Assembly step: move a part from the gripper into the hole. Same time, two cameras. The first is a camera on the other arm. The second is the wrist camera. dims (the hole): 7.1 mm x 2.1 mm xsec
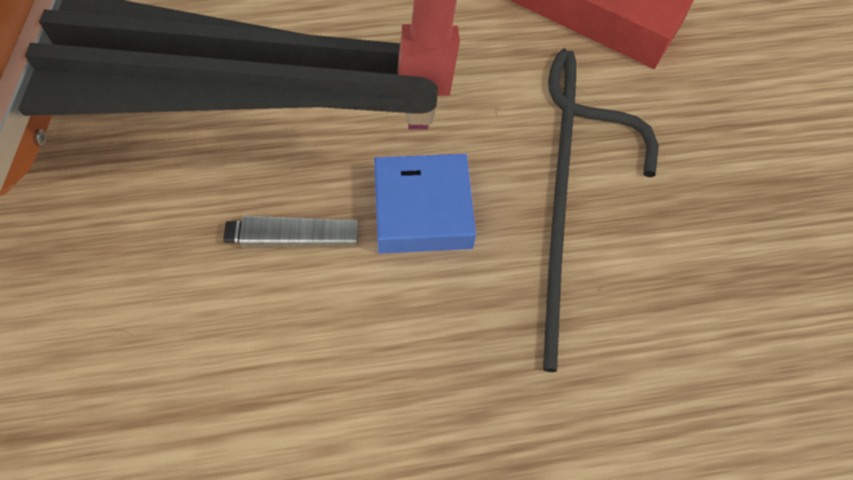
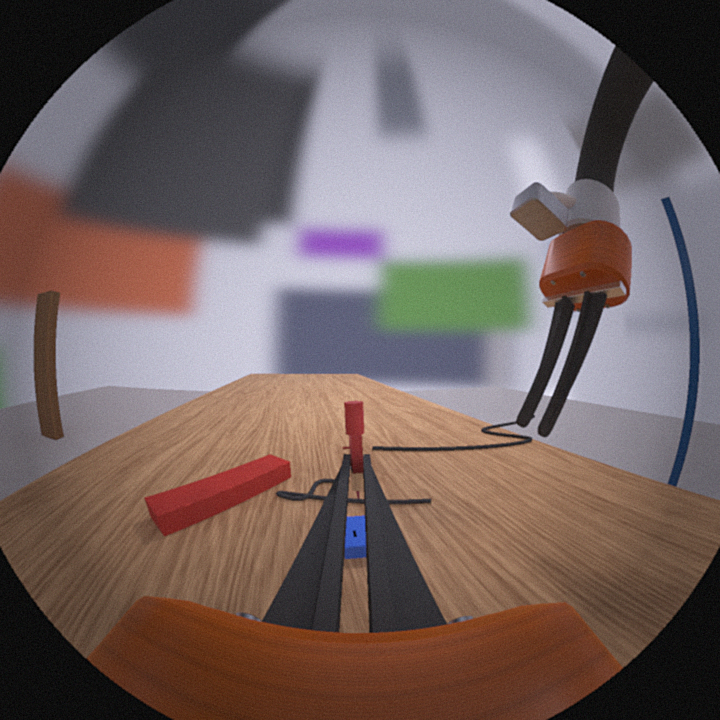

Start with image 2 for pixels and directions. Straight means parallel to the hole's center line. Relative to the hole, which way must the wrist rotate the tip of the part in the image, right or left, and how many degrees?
Left, 3 degrees
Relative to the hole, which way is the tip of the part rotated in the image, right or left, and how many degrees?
Right, 3 degrees
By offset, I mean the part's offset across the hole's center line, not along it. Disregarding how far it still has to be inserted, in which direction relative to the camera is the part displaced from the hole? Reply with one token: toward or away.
away
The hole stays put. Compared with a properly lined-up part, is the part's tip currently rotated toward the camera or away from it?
The tip is rotated 3° toward the camera.
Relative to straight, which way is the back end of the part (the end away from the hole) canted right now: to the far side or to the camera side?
Far side
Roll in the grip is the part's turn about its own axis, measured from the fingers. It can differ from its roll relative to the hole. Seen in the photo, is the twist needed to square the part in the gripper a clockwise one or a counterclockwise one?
It's a clockwise twist.
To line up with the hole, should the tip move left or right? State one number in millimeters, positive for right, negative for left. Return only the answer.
-1.6
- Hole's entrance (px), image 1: [410, 173]
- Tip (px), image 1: [418, 128]
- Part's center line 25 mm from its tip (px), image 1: [425, 73]
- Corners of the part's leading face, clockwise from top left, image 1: [408, 126], [427, 126], [428, 129], [408, 129]
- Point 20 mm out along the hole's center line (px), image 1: [411, 140]
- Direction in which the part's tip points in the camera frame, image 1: [-0.09, 0.49, 0.86]
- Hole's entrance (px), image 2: [354, 533]
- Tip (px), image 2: [357, 496]
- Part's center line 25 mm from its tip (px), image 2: [356, 458]
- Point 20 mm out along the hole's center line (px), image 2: [355, 510]
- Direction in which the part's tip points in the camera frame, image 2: [0.04, 1.00, -0.03]
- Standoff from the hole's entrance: 29.6 mm
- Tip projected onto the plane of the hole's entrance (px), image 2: [357, 531]
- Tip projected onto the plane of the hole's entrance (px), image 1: [416, 177]
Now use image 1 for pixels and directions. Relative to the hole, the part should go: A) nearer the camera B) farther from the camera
B
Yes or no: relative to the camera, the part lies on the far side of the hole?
No
